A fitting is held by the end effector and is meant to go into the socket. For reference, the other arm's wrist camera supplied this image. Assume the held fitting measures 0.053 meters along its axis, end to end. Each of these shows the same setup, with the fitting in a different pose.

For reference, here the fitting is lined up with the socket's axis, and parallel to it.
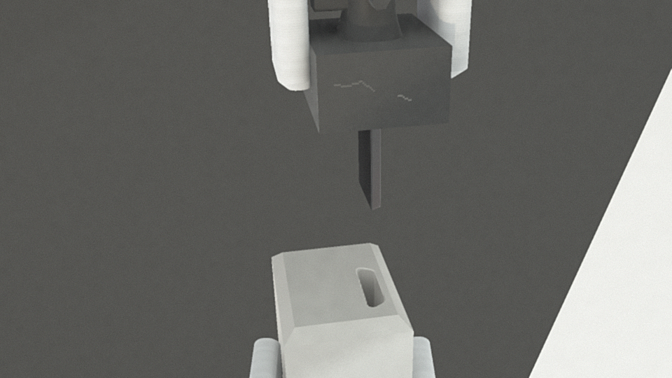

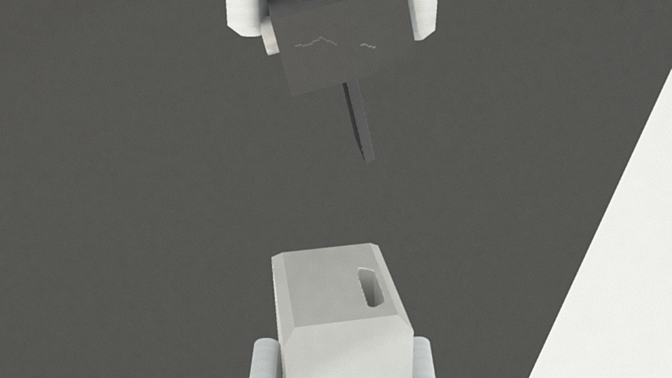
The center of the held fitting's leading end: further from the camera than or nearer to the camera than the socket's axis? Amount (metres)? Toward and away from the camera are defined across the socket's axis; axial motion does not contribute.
Further, 0.0047 m
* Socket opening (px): (370, 285)
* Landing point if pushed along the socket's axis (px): (366, 273)
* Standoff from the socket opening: 0.0282 m

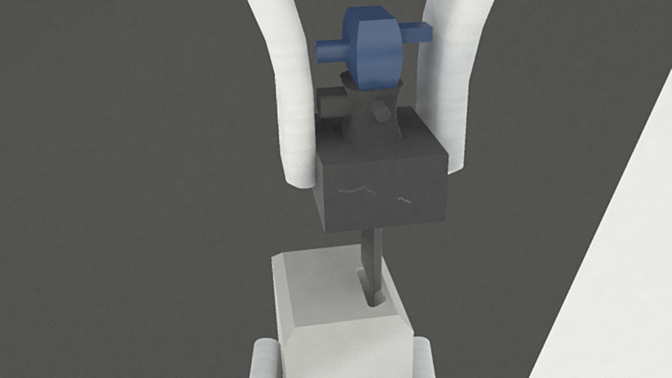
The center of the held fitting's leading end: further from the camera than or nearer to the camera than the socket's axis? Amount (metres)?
Nearer, 0.0003 m
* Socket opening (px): (370, 285)
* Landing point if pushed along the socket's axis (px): (371, 286)
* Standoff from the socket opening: 0.0026 m

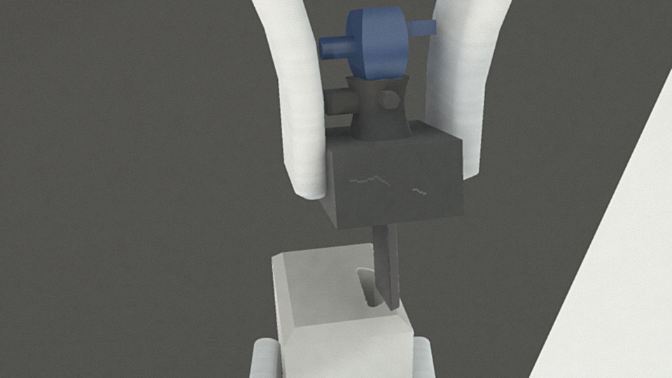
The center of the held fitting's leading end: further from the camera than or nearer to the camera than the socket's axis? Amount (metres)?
Nearer, 0.0100 m
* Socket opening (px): (370, 285)
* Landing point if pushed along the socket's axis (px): (387, 316)
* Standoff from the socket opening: 0.0043 m

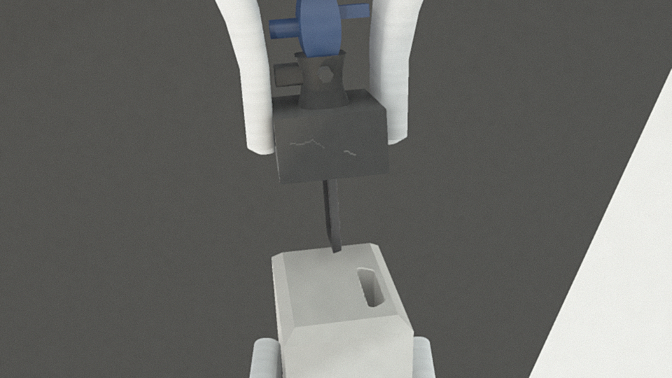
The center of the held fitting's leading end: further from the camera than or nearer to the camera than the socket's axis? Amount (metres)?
Further, 0.0128 m
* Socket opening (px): (370, 285)
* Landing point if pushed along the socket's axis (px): (334, 253)
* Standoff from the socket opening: 0.0027 m

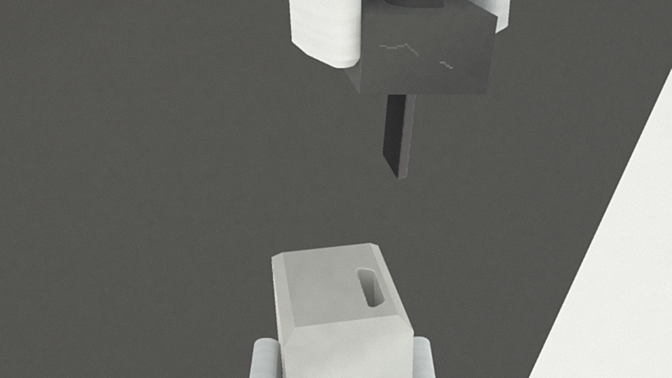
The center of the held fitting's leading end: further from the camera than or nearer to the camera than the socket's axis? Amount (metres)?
Further, 0.0033 m
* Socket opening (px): (370, 285)
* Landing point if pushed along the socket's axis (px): (393, 277)
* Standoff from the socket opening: 0.0254 m

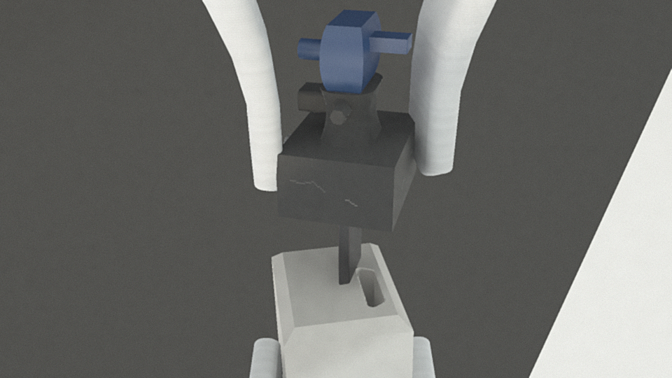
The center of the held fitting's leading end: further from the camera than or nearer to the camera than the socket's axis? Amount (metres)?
Further, 0.0044 m
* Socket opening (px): (370, 285)
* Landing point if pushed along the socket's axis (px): (351, 274)
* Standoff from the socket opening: 0.0011 m
